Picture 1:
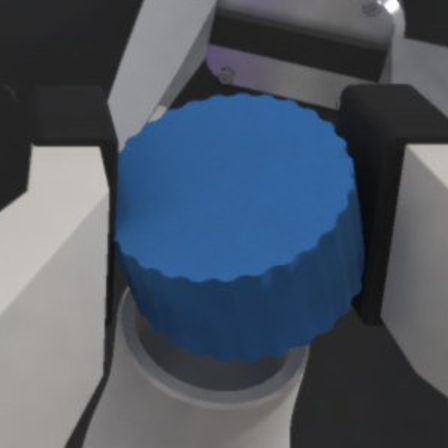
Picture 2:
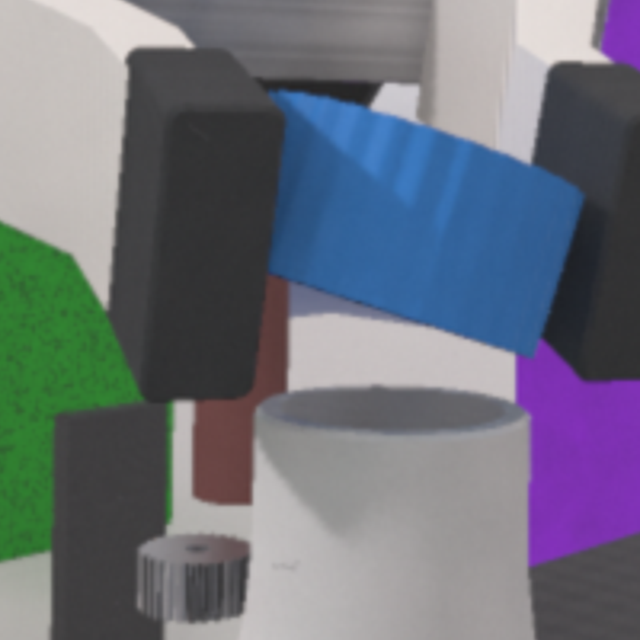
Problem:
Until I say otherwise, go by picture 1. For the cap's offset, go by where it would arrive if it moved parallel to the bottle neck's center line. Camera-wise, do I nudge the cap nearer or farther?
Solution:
nearer

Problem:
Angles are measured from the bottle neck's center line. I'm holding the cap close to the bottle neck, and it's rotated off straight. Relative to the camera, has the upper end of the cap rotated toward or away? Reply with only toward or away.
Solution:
toward

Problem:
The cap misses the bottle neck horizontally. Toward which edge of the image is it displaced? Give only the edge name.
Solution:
right

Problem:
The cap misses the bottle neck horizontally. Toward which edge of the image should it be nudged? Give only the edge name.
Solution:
left

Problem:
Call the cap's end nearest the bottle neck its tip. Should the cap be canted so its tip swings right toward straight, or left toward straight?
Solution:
Left

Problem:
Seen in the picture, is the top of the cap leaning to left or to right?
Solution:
left

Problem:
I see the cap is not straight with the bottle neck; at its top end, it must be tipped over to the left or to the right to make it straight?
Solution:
It must be tipped to the right.
